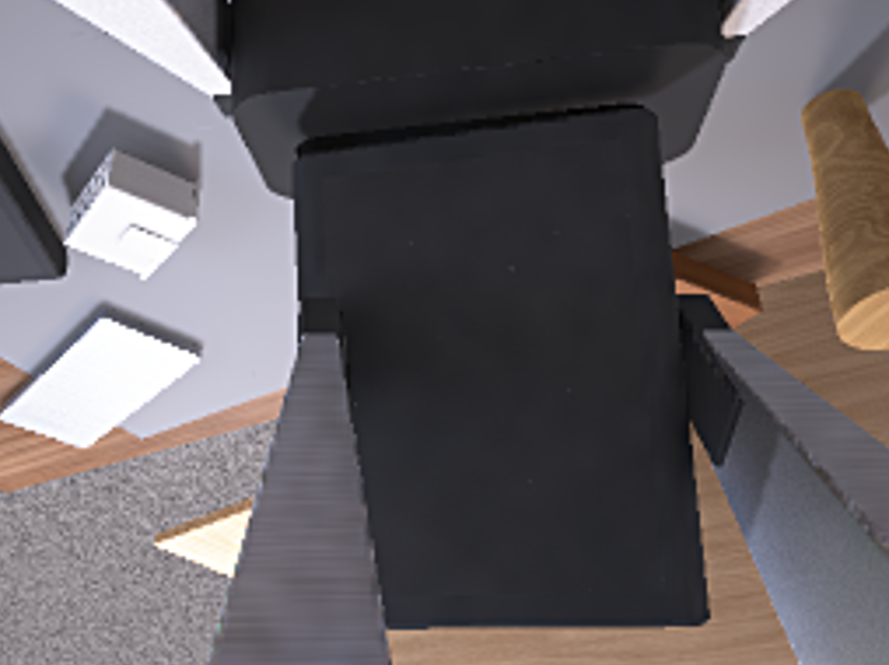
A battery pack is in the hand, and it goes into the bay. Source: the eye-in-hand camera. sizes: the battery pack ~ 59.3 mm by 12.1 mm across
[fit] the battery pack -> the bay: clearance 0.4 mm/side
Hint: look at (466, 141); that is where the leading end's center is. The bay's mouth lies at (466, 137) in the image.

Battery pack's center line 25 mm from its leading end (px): (477, 288)
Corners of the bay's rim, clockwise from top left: (291, 139), (653, 99), (643, 135), (304, 170)
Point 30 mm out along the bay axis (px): (478, 301)
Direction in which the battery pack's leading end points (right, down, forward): [-0.04, -0.99, 0.15]
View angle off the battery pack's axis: 71°
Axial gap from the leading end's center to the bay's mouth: 4.6 mm
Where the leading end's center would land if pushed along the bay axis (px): (464, 116)

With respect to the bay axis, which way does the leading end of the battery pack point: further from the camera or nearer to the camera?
Nearer

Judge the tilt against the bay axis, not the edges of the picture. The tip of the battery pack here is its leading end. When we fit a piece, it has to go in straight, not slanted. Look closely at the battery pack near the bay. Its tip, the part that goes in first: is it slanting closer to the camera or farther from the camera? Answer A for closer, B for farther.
A

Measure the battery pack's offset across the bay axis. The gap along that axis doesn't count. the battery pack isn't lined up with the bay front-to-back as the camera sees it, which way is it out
forward, toward the camera

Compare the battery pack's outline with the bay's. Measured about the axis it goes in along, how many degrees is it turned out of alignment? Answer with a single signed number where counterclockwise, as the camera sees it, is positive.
+4 degrees

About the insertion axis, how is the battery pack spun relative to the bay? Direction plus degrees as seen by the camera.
CCW 4°

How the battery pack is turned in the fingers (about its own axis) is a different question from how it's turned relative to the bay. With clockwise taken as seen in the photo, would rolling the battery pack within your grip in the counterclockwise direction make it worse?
Yes

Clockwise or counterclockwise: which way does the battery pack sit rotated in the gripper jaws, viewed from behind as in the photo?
Counterclockwise

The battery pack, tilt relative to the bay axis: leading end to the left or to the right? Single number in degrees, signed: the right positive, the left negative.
0

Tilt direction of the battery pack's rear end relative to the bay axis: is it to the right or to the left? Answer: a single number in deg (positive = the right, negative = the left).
0
